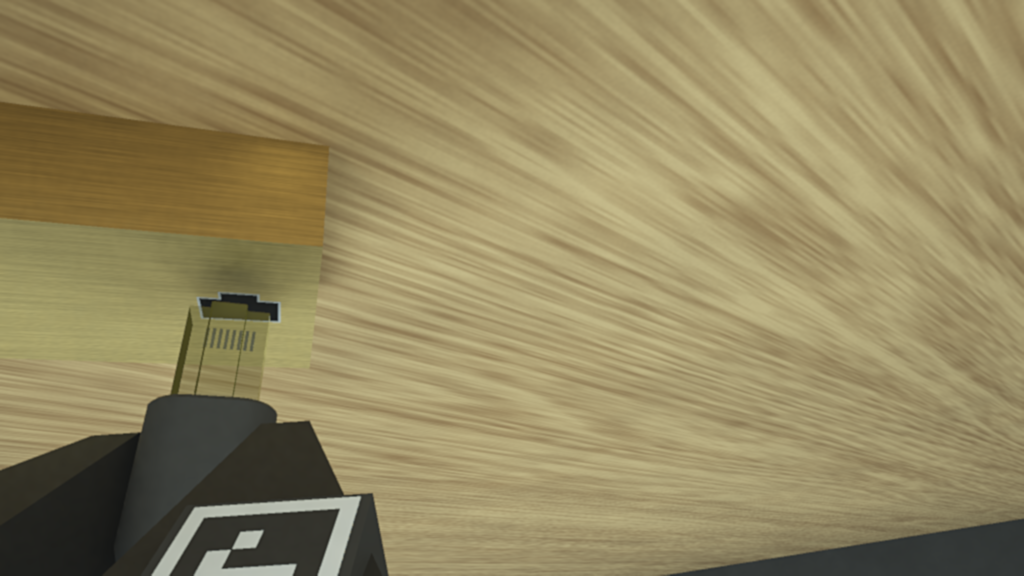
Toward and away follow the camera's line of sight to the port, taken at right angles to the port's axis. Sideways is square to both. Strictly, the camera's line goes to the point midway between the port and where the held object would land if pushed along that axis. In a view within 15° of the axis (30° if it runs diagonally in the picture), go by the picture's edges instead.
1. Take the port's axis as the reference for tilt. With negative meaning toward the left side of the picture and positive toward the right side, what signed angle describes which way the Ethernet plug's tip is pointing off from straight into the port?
+2°

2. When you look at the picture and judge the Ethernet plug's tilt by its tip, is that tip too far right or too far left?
The tip is too far right.

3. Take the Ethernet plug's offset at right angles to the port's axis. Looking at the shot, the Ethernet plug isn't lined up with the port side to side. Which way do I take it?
Right

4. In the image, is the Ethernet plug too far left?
Yes

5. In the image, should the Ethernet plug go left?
No

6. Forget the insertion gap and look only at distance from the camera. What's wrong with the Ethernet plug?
Too close to the camera.

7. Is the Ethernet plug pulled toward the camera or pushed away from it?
pulled
